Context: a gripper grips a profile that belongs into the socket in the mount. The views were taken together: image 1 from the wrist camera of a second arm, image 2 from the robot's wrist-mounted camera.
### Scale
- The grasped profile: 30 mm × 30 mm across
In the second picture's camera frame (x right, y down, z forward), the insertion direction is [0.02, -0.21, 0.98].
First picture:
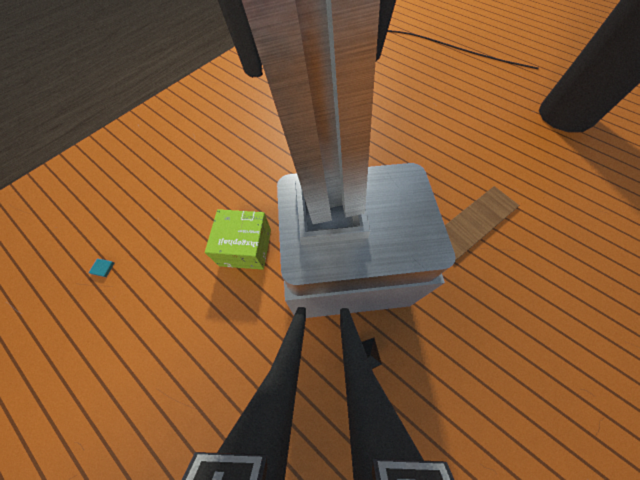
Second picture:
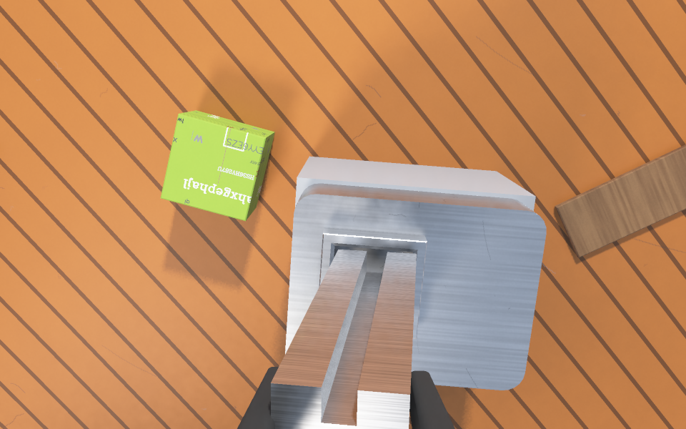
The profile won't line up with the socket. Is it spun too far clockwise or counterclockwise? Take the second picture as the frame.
It's spun 3° too far counterclockwise.

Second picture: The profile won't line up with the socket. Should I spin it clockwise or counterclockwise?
Spin it 3° clockwise.

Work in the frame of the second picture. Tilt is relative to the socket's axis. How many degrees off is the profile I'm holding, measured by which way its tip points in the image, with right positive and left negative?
6°

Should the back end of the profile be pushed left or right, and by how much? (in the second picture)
Right, 6°
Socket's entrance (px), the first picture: (330, 204)
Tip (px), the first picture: (333, 197)
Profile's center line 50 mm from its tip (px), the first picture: (325, 130)
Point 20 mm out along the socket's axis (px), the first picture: (331, 183)
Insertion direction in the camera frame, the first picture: [0.01, 0.43, 0.90]
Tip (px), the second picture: (375, 288)
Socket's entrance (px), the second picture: (370, 287)
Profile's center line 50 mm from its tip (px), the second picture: (363, 342)
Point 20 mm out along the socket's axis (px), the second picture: (372, 305)
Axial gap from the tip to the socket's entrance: 5 mm
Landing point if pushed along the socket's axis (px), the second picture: (375, 284)
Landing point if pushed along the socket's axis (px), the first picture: (333, 202)

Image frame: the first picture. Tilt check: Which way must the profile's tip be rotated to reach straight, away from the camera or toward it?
The tip must be rotated 2° toward the camera.

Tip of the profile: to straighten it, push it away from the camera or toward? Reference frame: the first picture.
Toward
